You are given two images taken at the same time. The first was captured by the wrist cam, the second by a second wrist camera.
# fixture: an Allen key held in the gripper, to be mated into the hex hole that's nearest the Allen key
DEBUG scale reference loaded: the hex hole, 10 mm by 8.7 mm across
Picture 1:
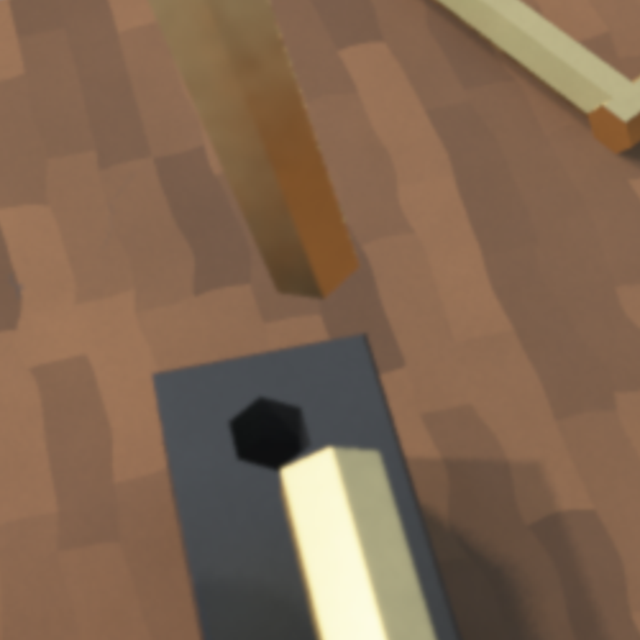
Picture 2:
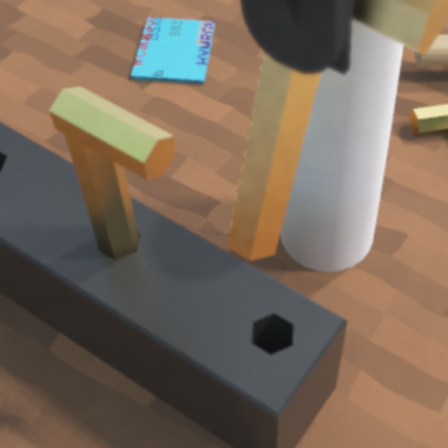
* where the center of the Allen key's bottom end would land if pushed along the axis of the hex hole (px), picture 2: [253, 344]
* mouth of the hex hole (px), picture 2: [272, 333]
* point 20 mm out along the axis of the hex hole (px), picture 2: [273, 280]
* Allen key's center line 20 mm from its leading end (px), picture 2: [272, 150]

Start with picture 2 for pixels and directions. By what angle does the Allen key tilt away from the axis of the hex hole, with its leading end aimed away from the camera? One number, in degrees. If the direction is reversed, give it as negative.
-9

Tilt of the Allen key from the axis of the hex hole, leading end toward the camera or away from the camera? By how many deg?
9° toward
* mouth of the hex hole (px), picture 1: [269, 433]
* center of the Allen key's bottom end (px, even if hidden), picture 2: [251, 243]

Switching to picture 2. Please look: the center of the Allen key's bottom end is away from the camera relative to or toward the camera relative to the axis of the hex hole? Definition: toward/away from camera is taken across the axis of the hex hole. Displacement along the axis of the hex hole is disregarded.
toward

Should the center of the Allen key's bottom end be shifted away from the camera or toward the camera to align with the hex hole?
away
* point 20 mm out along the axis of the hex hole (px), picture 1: [267, 342]
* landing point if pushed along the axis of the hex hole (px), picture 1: [309, 439]
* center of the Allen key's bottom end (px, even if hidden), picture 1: [314, 263]

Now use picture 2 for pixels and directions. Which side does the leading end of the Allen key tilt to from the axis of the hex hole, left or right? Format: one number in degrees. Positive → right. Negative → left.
-10

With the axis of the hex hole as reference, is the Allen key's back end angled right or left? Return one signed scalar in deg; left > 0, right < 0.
-10
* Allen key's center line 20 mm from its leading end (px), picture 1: [261, 129]
